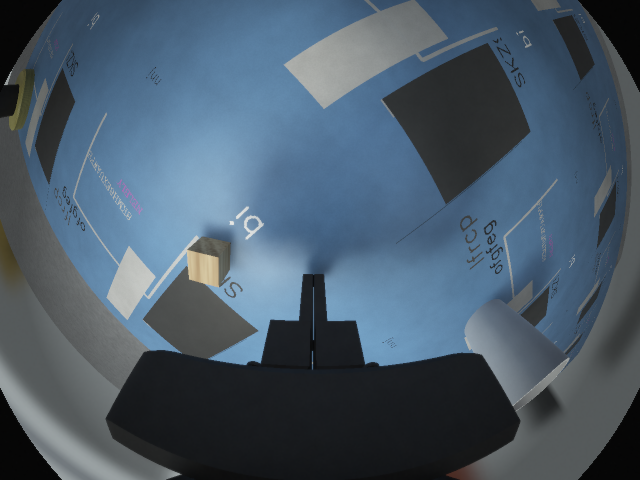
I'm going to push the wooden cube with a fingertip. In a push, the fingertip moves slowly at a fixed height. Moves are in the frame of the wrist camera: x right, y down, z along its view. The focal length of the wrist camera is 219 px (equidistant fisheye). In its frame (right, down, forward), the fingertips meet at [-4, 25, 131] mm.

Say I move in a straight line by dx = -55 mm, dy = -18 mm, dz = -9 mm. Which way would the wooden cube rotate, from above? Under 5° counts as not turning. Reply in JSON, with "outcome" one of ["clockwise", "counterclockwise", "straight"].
{"outcome": "counterclockwise"}
